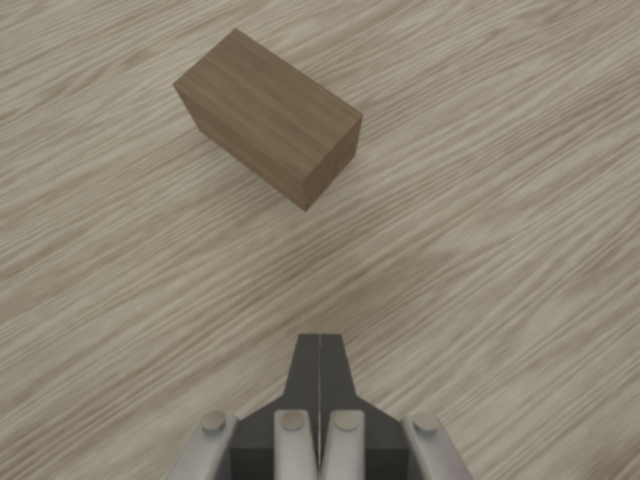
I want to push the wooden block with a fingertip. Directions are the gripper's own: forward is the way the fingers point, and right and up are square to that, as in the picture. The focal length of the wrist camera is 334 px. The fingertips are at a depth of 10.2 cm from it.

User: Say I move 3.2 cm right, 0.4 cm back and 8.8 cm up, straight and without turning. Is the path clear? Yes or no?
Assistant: Yes
